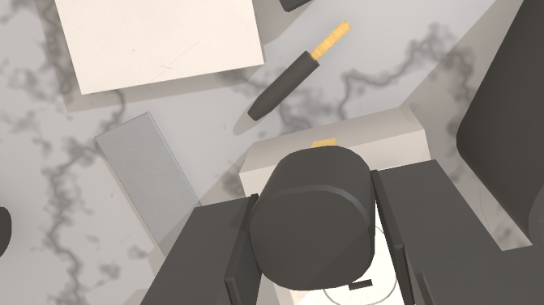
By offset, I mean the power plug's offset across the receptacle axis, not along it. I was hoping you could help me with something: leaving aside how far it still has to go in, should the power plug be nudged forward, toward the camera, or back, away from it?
back
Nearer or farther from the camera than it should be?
nearer
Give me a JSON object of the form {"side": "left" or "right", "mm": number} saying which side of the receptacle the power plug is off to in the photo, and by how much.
{"side": "left", "mm": 4.9}
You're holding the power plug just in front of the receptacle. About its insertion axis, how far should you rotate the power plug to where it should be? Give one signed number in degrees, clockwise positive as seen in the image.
-2°
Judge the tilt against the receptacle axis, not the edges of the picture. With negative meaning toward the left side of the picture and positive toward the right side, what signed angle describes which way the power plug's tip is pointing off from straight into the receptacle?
+6°
